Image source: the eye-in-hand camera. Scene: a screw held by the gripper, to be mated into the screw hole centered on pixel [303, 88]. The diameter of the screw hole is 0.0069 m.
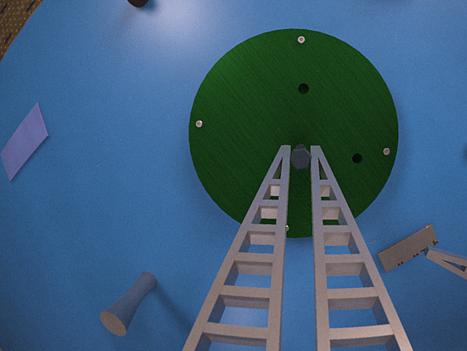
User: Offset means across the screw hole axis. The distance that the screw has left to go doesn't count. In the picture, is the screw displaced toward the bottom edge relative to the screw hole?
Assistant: Yes

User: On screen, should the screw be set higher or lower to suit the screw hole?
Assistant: higher

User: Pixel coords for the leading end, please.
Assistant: (300, 148)

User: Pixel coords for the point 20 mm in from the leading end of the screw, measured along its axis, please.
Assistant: (300, 154)

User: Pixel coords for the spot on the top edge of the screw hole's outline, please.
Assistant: (303, 83)

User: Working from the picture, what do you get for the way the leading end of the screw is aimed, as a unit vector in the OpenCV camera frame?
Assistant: [-0.01, -0.18, 0.98]

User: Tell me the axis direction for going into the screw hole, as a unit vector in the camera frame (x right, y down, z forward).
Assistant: [-0.02, -0.17, 0.98]

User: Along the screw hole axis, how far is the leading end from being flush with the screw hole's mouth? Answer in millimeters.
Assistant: Unclear when looking along the axis: probably 11 to 29 mm. A look from the side would settle it.

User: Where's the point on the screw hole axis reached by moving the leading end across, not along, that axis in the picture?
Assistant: (303, 86)

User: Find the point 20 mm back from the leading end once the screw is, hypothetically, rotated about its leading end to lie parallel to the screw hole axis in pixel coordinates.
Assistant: (300, 154)

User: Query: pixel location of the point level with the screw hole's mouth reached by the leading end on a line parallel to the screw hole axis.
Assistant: (300, 145)
